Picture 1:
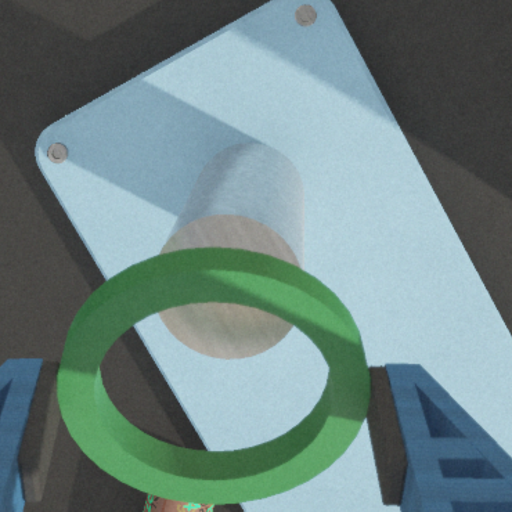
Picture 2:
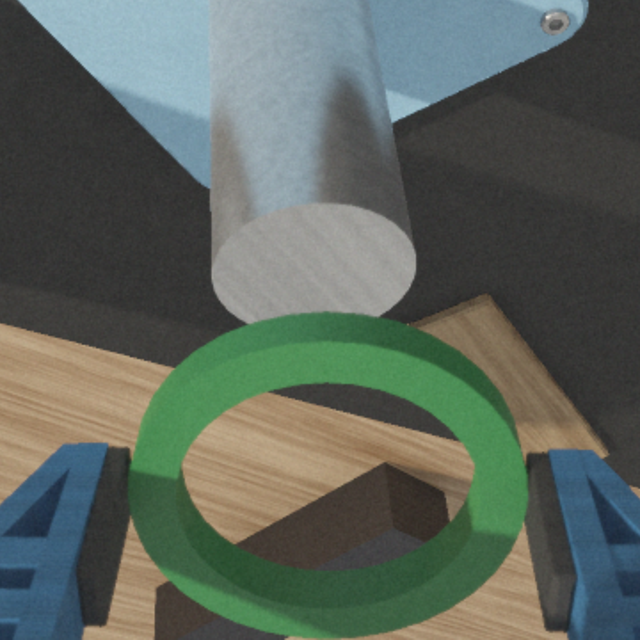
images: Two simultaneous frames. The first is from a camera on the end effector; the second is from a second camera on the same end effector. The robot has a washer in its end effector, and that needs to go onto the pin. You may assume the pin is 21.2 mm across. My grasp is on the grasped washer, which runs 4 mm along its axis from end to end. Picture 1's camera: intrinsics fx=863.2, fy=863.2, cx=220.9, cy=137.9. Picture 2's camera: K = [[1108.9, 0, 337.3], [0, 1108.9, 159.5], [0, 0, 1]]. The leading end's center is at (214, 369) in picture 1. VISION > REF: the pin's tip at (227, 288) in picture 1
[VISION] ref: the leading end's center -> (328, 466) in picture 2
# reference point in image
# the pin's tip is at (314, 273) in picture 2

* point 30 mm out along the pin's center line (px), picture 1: (202, 391)
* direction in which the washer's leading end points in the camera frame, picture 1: [0.00, -0.47, 0.88]
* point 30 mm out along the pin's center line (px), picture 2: (341, 547)
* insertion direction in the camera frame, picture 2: [-0.09, -0.70, 0.71]
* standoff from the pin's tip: 23 mm
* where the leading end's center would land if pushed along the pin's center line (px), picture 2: (309, 267)
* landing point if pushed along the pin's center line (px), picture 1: (231, 294)
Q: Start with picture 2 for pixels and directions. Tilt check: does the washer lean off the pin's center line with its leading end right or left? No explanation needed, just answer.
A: right
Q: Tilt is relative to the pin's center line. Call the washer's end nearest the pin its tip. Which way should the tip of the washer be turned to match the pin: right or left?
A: Left
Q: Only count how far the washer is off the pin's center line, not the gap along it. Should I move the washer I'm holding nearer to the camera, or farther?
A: I should move it farther.
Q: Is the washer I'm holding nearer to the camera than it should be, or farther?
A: It's nearer than it should be.
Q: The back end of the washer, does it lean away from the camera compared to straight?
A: No
